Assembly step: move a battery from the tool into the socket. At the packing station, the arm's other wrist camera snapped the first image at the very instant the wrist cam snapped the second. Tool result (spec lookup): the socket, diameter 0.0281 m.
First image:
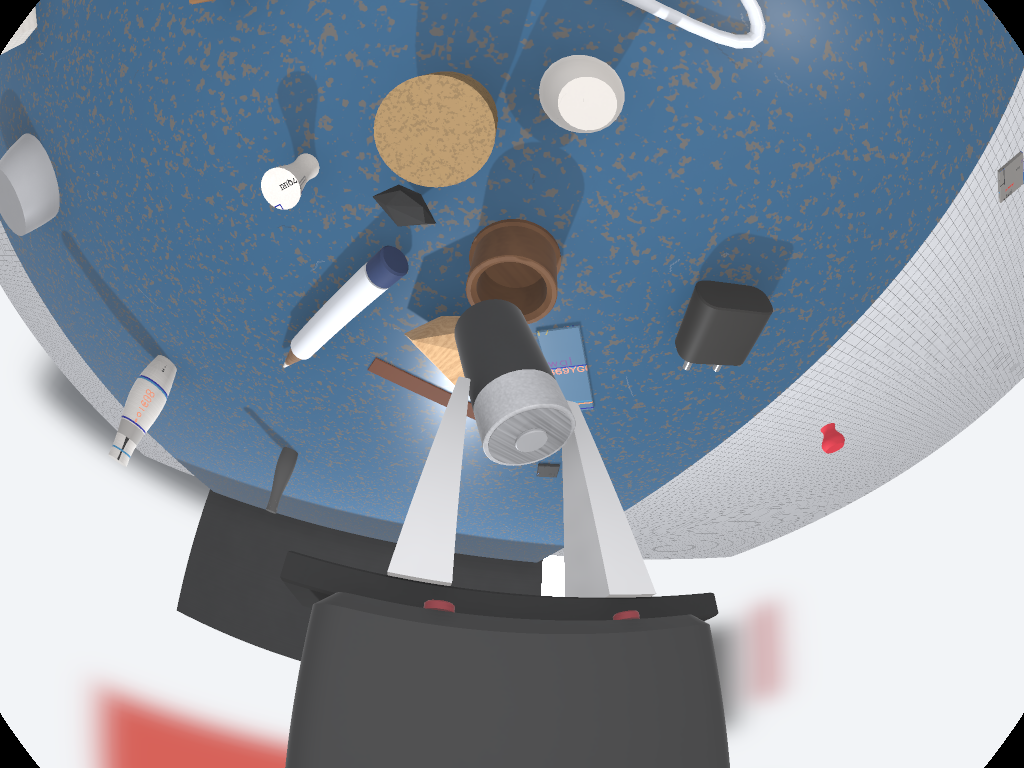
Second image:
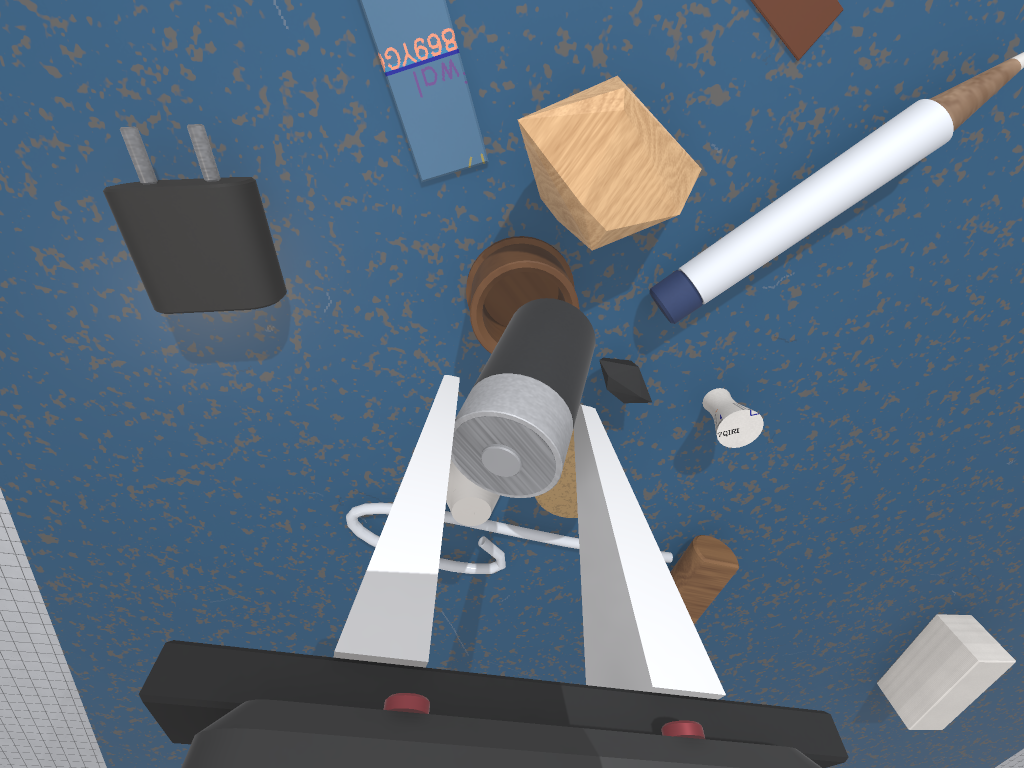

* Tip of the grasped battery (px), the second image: (551, 337)
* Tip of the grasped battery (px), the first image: (490, 329)
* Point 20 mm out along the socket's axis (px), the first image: (507, 329)
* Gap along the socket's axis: 19.7 mm
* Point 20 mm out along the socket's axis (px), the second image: (530, 340)
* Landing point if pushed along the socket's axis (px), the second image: (544, 313)
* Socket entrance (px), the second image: (525, 315)
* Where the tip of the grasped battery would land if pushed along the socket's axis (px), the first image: (495, 294)
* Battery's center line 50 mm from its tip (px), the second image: (502, 458)
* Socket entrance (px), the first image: (511, 293)
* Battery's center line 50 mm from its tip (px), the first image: (530, 438)

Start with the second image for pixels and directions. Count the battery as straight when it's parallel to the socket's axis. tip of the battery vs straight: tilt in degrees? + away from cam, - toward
-3°

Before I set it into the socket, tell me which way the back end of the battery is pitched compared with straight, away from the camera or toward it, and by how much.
Away from the camera by 3°

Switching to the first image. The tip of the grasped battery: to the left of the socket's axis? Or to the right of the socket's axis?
Left

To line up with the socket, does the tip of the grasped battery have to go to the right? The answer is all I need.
Yes
